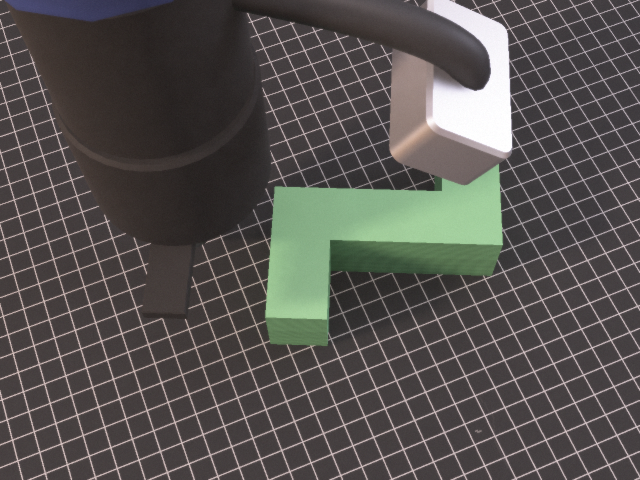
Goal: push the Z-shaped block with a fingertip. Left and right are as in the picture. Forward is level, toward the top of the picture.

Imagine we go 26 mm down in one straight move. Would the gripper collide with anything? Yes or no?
Yes
